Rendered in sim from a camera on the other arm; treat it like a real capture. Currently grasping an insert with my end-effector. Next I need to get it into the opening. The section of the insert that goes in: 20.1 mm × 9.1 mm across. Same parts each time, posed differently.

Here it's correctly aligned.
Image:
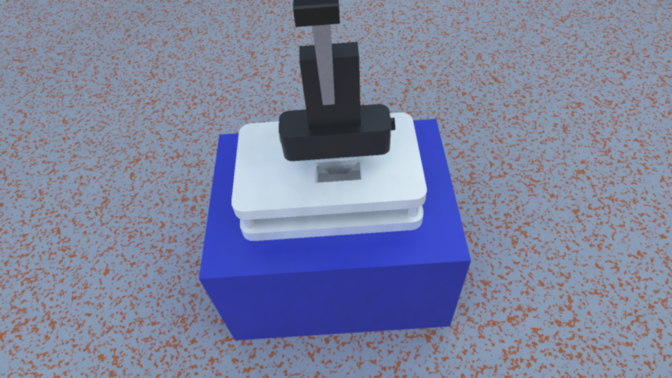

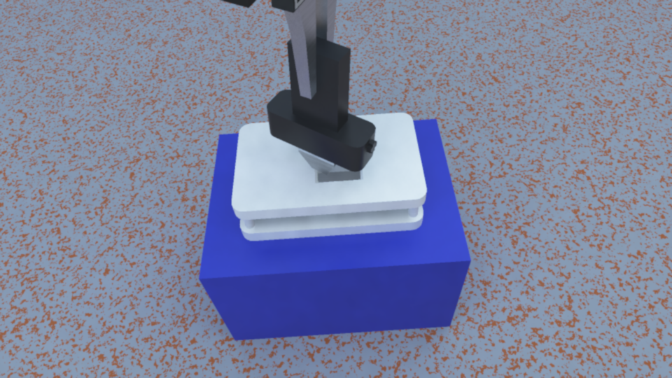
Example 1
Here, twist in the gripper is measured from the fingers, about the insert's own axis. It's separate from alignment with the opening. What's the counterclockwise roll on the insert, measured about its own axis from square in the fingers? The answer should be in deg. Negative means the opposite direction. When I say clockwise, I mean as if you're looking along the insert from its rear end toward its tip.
-5.9
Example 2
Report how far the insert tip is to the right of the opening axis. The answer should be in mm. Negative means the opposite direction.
-8.6
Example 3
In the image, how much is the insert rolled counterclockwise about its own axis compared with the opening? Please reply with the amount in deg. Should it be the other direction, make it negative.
-32.8
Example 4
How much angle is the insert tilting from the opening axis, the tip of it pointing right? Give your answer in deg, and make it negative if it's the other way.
-3.8
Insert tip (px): [321, 168]
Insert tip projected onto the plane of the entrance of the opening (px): [321, 172]

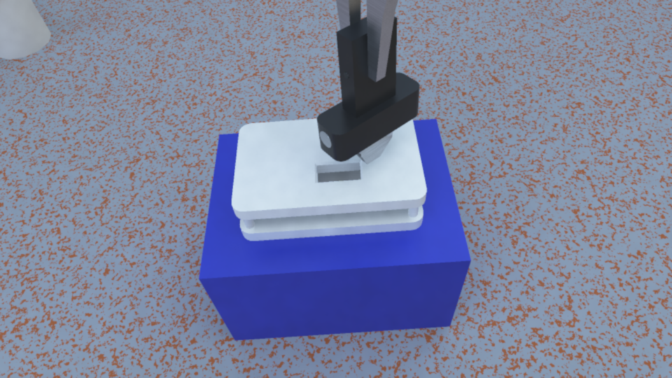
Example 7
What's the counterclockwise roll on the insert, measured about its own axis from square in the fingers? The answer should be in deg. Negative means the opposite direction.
0.0
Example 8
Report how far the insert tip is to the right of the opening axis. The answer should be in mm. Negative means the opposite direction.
16.9
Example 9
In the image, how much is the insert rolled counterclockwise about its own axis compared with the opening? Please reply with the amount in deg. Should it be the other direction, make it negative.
36.4
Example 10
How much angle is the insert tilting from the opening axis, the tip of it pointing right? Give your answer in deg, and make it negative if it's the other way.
1.1
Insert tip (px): [371, 158]
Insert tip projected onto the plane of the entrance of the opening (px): [371, 167]

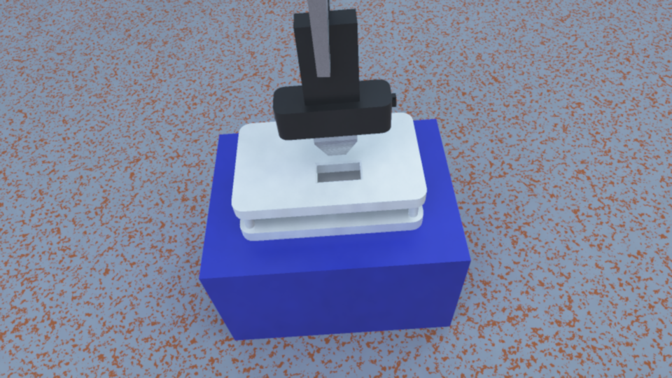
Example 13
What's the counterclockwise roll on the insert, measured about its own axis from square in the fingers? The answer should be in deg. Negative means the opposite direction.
4.0
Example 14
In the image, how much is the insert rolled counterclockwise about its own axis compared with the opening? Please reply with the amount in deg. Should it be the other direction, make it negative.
0.0
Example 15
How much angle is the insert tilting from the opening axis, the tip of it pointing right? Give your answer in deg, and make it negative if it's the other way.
0.3
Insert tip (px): [336, 152]
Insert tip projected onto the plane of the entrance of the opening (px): [338, 172]

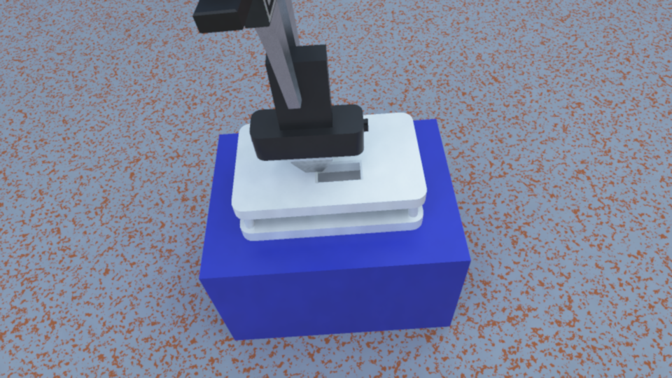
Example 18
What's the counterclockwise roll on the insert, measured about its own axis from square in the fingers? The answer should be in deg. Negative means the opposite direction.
5.6
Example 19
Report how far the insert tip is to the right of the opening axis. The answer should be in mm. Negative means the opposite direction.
-12.4
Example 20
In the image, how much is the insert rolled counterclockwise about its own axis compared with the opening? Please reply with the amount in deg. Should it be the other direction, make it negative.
-1.3
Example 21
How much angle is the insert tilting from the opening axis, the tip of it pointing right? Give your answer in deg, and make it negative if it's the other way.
0.3
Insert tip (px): [313, 169]
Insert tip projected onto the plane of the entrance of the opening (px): [314, 172]

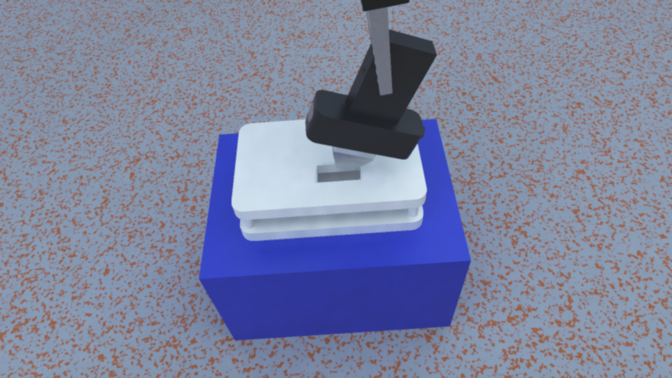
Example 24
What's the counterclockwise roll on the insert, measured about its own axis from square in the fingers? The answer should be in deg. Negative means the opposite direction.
-0.3
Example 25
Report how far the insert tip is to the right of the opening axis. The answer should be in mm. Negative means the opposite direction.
2.9
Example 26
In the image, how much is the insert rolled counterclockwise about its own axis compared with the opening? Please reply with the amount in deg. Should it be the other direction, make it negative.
1.6
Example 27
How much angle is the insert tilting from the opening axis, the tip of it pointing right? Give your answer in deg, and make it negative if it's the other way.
-22.3
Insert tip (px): [344, 166]
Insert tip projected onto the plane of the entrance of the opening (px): [344, 177]

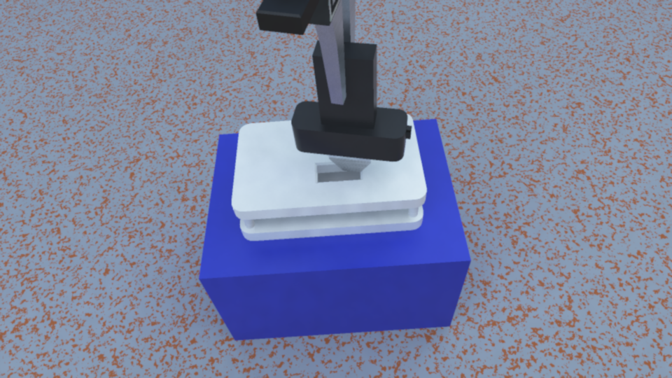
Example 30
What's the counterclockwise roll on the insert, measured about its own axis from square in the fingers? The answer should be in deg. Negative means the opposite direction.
4.1
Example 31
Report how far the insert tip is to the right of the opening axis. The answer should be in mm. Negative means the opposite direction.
7.0
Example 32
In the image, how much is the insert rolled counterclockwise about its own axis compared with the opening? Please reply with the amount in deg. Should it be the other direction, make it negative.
-13.5
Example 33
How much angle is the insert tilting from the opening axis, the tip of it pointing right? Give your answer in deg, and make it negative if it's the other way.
0.6
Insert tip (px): [352, 168]
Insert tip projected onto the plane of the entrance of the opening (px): [352, 174]

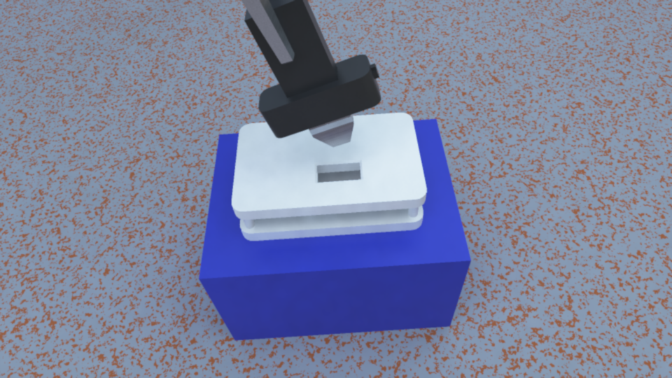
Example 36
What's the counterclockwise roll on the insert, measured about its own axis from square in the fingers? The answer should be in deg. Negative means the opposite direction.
8.3
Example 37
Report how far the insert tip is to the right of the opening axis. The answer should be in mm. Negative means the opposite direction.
2.6
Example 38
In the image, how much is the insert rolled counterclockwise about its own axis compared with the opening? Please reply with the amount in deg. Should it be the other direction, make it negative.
1.7
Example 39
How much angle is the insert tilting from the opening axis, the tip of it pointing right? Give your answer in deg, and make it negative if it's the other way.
17.5
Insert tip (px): [341, 141]
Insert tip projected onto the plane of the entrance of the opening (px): [343, 171]
